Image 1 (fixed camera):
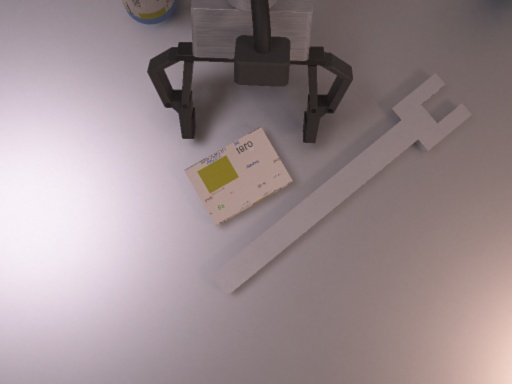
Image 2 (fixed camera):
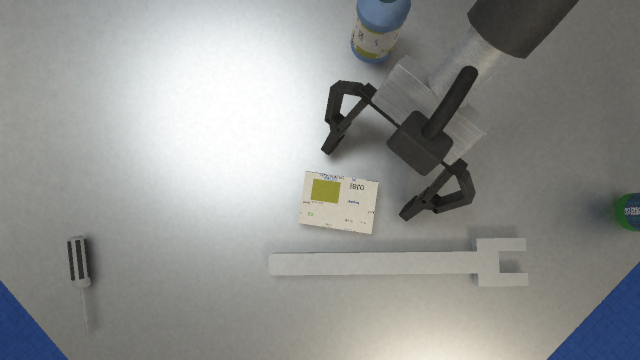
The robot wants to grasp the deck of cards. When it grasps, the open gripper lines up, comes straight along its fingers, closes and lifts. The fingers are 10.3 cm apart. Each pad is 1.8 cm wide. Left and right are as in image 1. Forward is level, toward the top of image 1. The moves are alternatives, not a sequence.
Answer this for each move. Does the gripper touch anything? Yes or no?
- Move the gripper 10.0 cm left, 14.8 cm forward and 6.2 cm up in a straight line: Yes
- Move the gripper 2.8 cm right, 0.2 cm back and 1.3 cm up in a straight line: No
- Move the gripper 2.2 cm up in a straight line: No
